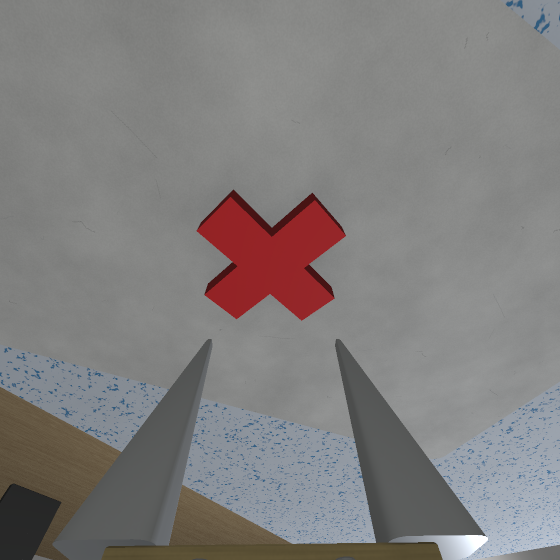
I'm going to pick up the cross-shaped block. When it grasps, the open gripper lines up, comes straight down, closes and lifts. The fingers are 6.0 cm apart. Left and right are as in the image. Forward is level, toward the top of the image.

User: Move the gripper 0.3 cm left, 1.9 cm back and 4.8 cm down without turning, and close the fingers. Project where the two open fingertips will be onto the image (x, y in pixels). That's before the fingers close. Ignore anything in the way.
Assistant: [223, 310] and [315, 311]

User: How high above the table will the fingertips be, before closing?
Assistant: 0.4 cm

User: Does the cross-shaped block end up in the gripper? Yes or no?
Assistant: No

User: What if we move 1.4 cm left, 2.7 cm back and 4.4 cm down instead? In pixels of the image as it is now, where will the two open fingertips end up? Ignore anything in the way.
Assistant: [208, 322] and [298, 323]

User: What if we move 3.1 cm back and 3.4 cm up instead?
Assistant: [207, 447] and [341, 446]

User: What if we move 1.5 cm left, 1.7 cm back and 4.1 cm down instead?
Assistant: [203, 314] and [299, 314]

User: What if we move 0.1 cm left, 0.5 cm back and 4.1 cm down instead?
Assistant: [223, 298] and [321, 298]
